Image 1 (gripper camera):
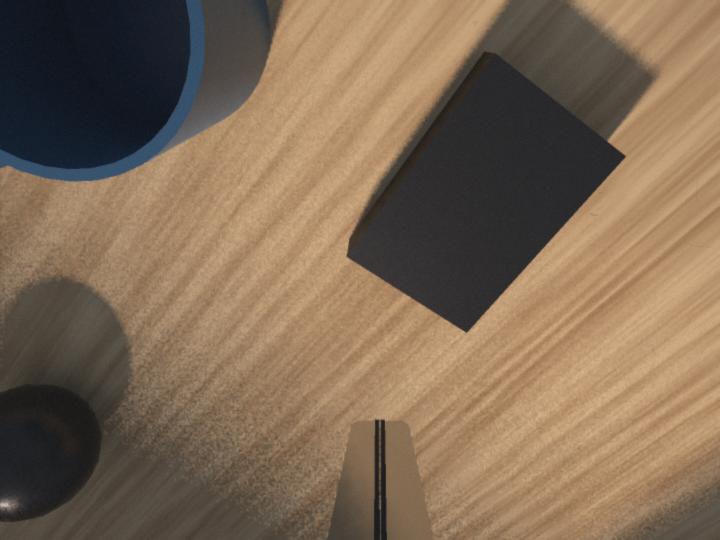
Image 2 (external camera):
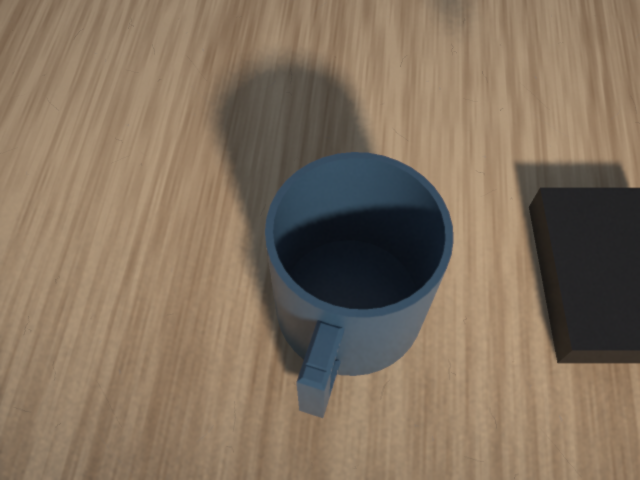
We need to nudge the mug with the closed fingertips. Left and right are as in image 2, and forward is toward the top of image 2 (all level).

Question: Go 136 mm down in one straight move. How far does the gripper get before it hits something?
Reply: About 118 mm
